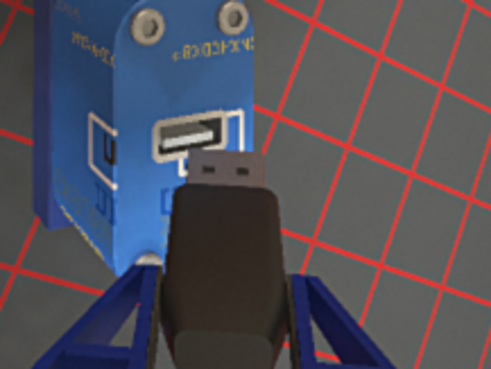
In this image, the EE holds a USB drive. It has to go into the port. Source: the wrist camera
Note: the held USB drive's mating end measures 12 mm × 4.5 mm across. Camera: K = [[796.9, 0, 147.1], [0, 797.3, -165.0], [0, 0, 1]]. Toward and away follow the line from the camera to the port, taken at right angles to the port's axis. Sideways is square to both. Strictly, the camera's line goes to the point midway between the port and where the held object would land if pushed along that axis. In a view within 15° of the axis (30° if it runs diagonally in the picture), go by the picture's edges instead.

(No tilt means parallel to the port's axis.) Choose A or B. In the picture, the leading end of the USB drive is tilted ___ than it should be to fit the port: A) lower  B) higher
B
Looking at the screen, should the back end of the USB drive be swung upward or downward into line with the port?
upward
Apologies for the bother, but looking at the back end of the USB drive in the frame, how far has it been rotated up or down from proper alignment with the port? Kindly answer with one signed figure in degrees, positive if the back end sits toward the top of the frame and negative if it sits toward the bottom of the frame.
-29°
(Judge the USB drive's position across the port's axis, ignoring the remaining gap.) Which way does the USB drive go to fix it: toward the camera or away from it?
Toward the camera, 1.3 mm.
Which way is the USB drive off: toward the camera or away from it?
Away from the camera, 1.3 mm.
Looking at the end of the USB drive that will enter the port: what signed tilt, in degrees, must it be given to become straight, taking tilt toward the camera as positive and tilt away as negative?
19°
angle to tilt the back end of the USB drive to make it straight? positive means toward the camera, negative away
-19°
